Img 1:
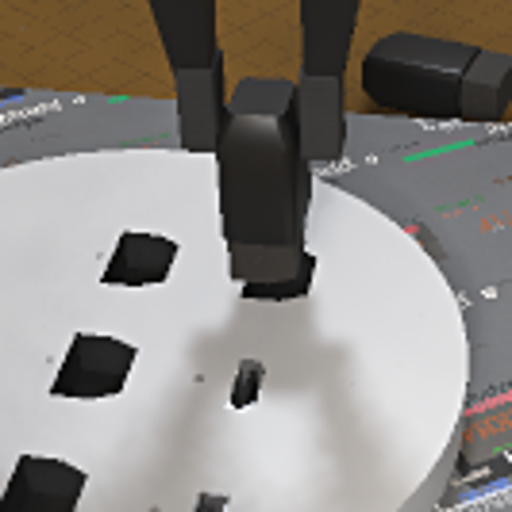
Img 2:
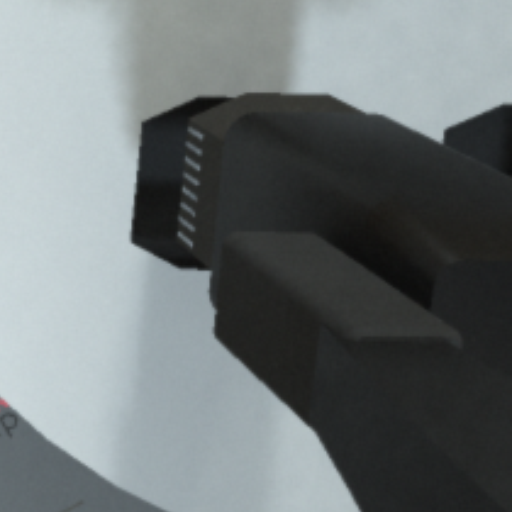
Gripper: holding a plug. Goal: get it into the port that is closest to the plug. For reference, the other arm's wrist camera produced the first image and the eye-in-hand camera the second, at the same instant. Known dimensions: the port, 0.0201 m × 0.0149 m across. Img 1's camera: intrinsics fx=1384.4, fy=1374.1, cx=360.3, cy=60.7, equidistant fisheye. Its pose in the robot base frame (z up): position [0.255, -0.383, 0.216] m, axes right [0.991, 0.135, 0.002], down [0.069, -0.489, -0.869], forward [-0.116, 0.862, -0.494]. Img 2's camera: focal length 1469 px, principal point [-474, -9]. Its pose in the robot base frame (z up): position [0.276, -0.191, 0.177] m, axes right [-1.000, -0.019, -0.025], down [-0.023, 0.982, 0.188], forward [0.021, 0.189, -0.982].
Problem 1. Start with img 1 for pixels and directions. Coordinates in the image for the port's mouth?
[280, 273]

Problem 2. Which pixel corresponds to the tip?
[269, 257]

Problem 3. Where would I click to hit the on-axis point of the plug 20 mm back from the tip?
[266, 184]

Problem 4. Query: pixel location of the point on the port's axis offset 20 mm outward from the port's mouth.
[277, 202]

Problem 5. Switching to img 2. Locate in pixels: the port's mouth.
[203, 184]

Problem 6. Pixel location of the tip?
[248, 180]

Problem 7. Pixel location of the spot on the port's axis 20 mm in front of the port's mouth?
[291, 249]

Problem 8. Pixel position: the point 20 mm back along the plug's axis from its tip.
[349, 248]

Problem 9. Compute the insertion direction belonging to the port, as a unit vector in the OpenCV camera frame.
[0.03, -0.19, 0.98]

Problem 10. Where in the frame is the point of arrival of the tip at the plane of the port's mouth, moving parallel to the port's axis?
[222, 162]

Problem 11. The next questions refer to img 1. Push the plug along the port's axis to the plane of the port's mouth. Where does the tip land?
[270, 279]

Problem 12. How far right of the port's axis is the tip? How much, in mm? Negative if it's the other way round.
-2.3

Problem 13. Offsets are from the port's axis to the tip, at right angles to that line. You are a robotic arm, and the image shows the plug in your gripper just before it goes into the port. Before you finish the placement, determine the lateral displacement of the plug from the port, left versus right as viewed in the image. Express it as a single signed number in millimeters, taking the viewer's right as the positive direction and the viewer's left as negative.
-2.3 mm

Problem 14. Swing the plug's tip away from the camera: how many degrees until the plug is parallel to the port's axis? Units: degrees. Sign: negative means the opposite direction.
0

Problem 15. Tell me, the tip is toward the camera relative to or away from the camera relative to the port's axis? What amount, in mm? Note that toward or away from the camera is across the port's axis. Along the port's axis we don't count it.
2.1 mm toward

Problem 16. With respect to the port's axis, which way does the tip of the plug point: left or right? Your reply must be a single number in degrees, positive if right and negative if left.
0
